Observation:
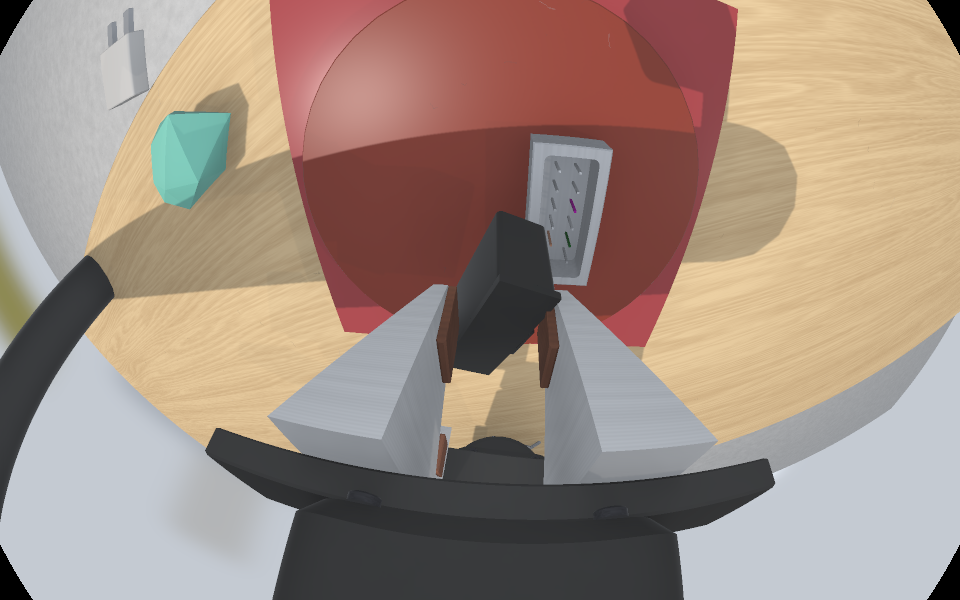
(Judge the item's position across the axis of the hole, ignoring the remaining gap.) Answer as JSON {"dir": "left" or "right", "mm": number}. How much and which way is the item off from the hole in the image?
{"dir": "left", "mm": 22.2}

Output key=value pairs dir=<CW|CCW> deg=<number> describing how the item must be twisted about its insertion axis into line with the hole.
dir=CCW deg=23

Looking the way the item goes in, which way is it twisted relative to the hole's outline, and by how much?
Clockwise, 23°

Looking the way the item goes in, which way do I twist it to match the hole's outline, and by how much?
Counterclockwise, 23°

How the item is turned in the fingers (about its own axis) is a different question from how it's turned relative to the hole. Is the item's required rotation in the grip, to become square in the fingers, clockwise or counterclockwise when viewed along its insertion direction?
Counterclockwise

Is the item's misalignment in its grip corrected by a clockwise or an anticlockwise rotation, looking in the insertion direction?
Anticlockwise

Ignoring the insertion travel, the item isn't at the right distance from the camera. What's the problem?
It's too far from the camera.

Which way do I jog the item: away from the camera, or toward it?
toward

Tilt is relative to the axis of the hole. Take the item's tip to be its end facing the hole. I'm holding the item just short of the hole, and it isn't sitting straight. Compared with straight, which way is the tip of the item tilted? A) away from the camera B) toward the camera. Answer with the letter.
B

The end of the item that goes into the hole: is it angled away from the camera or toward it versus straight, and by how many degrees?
Toward the camera, 11°

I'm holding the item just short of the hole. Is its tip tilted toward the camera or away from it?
Toward the camera.
